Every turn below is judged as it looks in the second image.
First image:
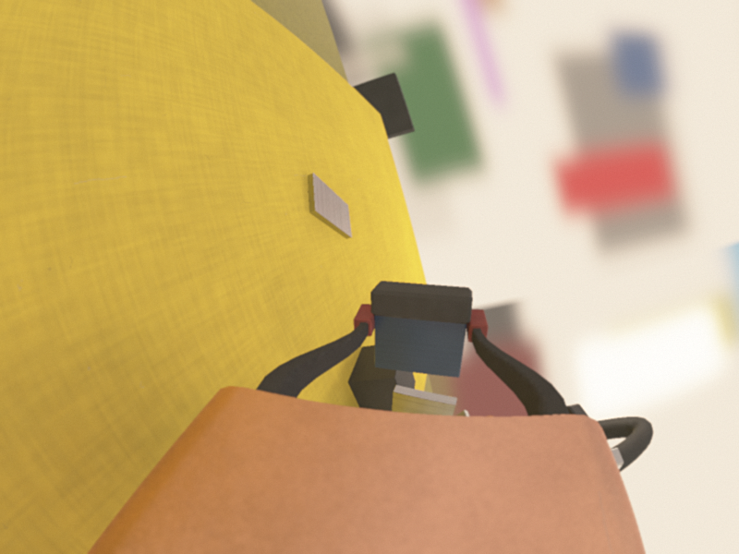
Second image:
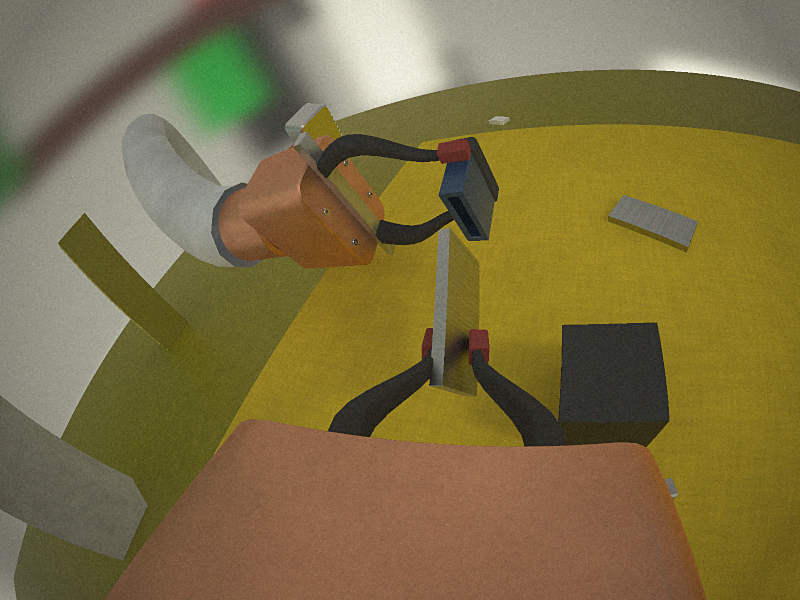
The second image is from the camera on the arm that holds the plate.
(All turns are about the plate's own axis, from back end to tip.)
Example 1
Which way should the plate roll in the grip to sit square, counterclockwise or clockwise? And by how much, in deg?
Clockwise, 23.9 degrees
